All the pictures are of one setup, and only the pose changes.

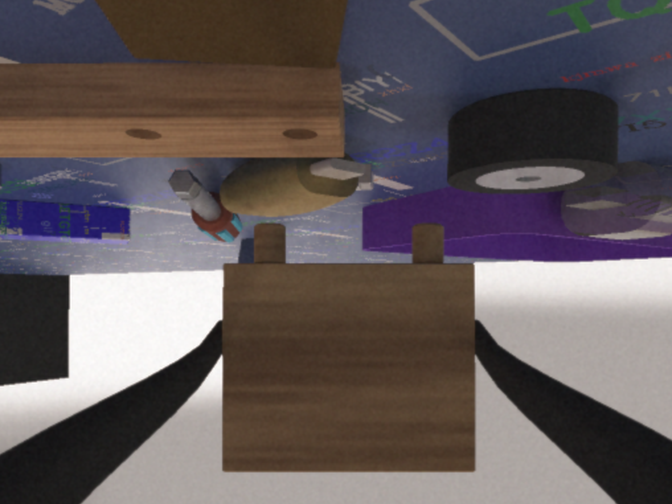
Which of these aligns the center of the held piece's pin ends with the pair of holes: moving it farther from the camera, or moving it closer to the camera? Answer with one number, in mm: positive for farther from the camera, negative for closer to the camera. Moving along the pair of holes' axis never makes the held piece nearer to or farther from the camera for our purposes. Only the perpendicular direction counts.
4

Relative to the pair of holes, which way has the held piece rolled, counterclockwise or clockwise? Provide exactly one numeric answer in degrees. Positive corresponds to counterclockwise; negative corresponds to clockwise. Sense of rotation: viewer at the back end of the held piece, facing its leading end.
-1.6

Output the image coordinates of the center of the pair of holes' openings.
(221, 134)

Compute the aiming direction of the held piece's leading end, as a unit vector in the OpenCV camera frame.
[0.00, -1.00, 0.01]

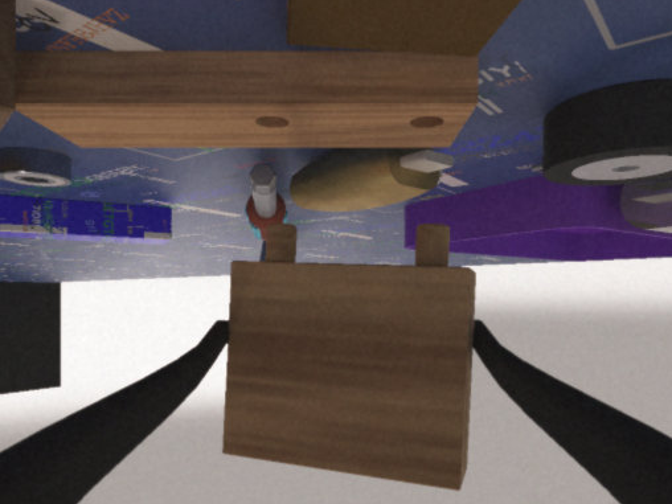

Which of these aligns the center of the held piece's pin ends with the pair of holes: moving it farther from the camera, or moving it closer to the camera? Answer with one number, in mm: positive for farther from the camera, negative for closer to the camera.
3

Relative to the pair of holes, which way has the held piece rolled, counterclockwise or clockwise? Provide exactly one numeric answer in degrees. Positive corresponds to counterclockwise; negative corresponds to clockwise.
17.9

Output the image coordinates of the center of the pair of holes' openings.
(349, 122)

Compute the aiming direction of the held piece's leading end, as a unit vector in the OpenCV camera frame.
[0.05, -1.00, -0.01]

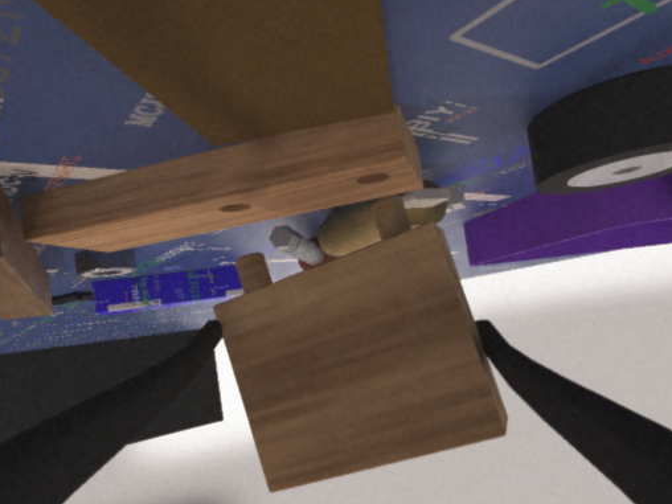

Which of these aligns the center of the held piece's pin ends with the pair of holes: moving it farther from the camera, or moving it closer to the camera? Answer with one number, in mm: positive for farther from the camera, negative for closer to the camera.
6

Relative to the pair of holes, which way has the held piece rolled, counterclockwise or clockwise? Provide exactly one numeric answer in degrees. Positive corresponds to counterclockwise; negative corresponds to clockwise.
3.7

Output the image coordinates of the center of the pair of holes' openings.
(301, 193)

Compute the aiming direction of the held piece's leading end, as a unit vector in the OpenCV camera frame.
[-0.31, -0.95, 0.08]

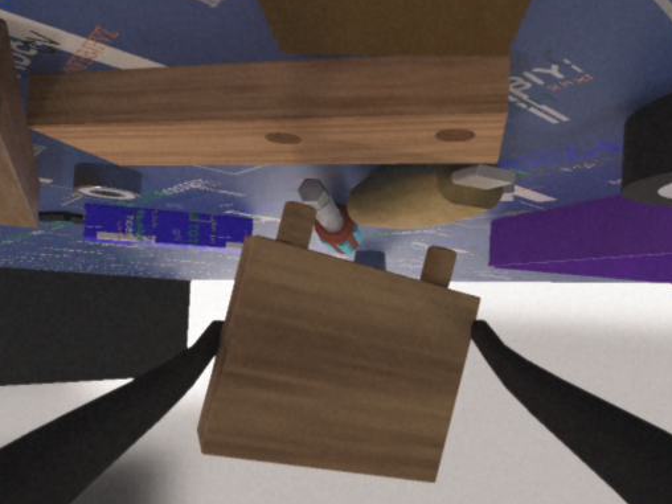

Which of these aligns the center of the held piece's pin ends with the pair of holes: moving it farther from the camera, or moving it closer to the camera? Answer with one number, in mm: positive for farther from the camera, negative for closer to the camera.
-12

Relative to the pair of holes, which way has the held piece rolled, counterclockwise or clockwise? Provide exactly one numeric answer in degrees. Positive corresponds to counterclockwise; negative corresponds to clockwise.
-33.3

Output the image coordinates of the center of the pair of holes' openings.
(366, 137)

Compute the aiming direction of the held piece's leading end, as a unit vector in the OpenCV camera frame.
[0.24, -0.97, 0.00]

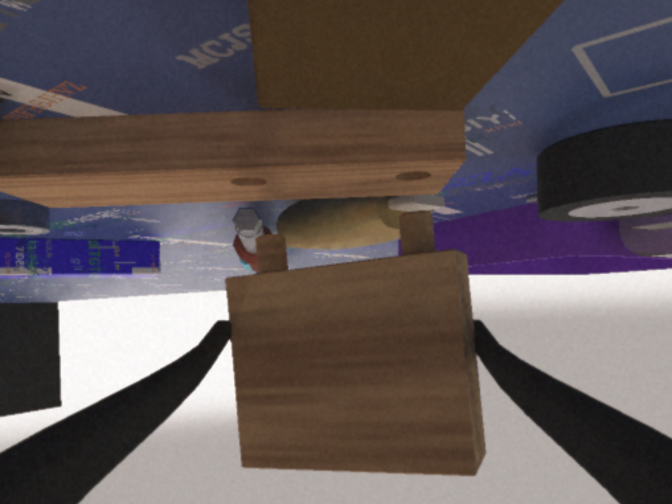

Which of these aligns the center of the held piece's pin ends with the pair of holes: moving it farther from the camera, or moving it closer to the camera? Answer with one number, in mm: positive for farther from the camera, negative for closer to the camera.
-5

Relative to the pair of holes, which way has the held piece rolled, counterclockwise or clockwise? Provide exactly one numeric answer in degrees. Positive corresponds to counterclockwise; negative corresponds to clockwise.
22.3

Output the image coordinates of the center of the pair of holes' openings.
(330, 179)

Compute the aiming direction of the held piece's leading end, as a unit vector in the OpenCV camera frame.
[-0.09, -1.00, 0.01]

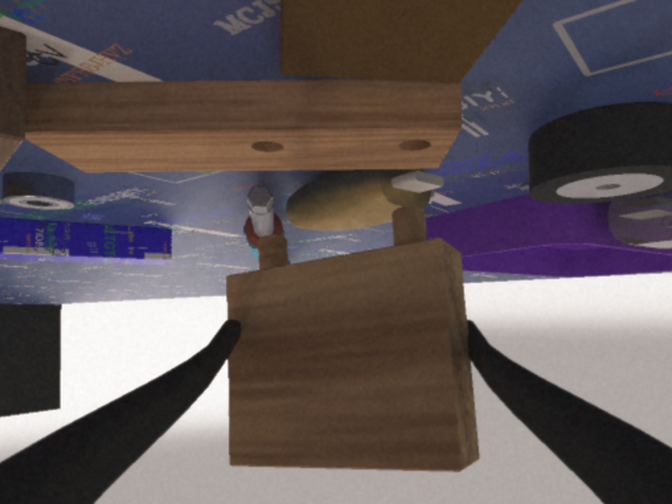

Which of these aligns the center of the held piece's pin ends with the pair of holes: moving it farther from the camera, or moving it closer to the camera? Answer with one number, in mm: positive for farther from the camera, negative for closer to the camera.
4

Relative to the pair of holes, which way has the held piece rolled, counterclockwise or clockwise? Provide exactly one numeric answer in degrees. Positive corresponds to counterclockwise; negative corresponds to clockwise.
26.9

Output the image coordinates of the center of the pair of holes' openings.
(341, 146)

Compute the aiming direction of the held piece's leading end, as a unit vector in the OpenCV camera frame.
[-0.05, -0.99, 0.16]

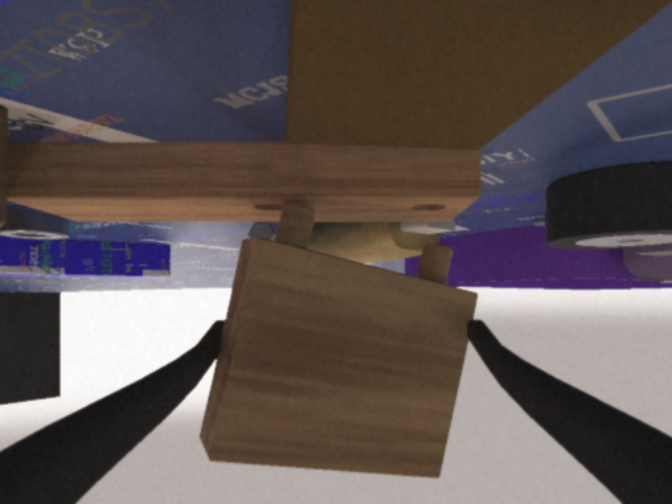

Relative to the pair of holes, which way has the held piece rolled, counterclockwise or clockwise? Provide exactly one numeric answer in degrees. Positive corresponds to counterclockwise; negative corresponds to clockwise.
-23.8

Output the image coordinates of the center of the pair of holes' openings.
(349, 207)

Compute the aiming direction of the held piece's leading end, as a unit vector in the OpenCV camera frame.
[0.21, -0.98, 0.01]

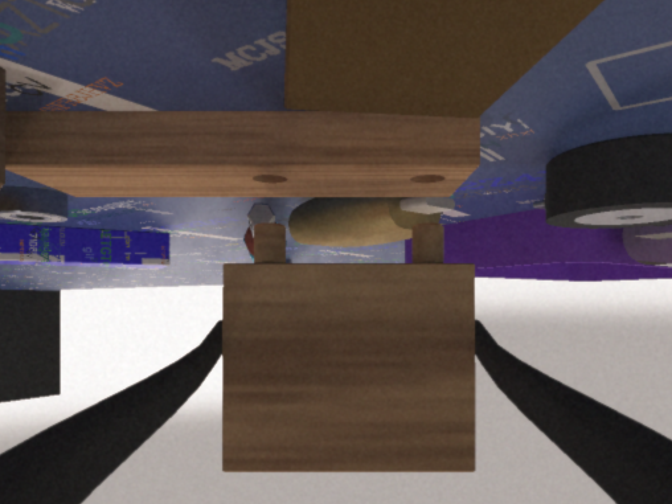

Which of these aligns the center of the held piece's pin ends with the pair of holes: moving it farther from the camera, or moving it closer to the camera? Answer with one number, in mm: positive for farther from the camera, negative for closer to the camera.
0

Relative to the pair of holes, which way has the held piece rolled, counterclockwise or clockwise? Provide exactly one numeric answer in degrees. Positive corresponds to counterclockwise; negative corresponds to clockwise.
0.0

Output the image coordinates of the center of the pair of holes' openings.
(348, 179)

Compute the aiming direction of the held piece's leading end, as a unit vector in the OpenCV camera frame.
[0.00, -1.00, 0.01]
